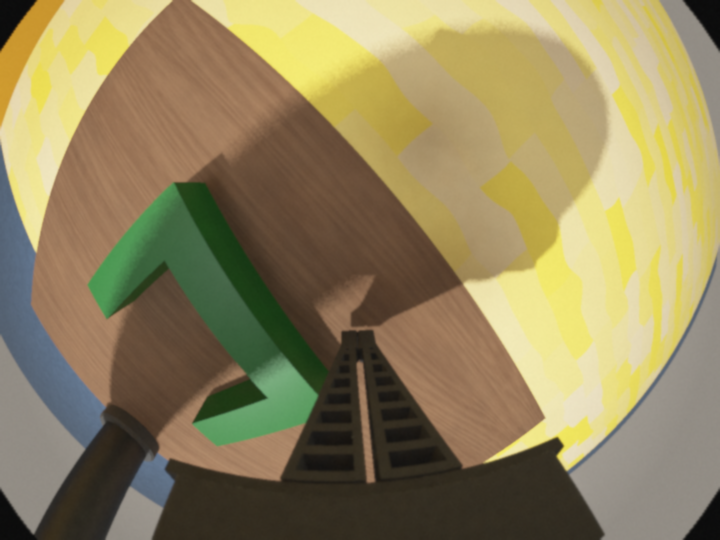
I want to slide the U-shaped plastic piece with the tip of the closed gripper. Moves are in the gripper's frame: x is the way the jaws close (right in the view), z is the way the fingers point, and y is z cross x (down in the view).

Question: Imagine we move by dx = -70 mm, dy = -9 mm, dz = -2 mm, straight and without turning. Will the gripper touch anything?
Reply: Yes

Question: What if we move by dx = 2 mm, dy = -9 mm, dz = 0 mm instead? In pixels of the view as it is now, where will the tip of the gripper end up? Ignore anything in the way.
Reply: [360, 324]

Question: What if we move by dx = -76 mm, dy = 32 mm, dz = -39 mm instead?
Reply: [230, 415]
